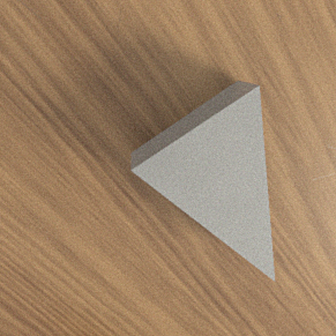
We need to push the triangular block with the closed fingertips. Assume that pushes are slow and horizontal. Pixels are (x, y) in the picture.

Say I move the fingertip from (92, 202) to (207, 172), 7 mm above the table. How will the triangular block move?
It slides, and turns clockwise by about 15° (seen from above).
